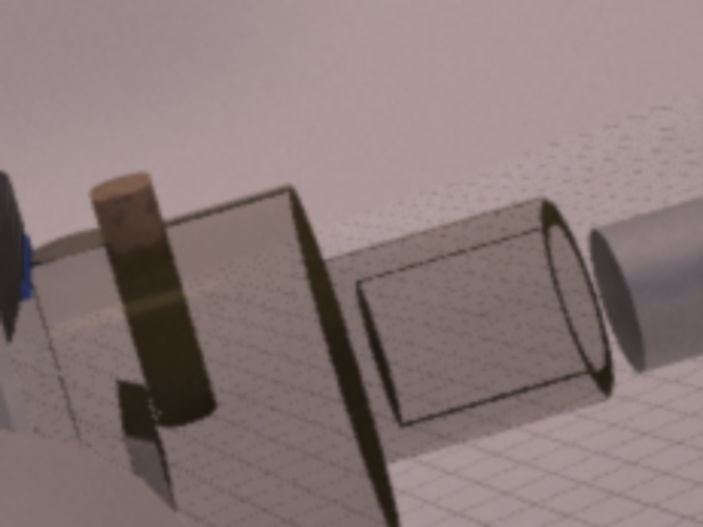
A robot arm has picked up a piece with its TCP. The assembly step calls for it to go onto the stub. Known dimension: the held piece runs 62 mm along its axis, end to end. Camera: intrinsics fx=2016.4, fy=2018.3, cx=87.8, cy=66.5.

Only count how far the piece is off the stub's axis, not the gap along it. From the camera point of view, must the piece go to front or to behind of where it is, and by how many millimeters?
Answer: To front, 3.9 mm
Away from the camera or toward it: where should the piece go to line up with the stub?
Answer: Toward it
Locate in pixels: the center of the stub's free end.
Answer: [616, 300]
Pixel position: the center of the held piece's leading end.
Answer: [576, 296]
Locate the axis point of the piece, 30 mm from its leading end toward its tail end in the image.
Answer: [193, 407]
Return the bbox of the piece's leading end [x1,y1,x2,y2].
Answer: [539, 195, 615, 399]
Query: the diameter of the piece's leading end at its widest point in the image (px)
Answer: 214 px
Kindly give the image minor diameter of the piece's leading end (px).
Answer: 39 px
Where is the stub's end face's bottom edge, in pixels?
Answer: [640, 373]
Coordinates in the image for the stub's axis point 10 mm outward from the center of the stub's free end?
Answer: [485, 338]
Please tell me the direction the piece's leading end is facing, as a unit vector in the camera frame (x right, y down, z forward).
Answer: [0.96, -0.28, -0.01]
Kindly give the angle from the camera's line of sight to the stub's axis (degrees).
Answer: 79°
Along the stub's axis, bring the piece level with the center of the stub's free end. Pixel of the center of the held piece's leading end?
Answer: [601, 289]
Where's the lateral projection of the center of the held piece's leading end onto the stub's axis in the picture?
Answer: [590, 308]
